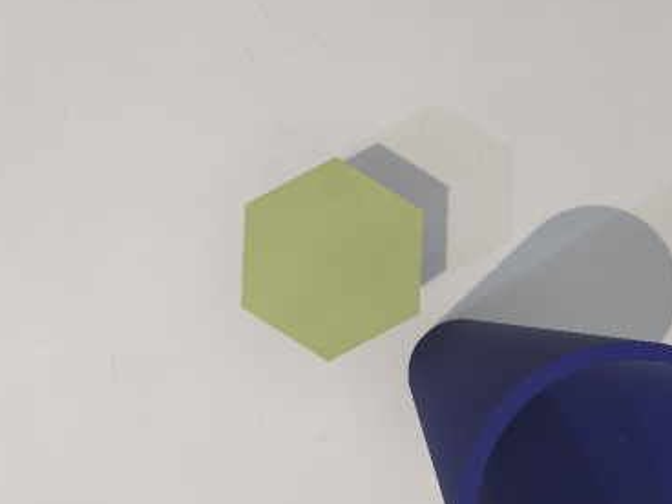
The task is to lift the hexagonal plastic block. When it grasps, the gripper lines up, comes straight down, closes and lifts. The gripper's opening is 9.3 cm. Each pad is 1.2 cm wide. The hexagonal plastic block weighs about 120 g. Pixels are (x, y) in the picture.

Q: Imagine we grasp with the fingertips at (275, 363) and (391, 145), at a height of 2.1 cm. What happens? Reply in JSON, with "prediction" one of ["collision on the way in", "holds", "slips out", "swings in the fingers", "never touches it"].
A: {"prediction": "holds"}
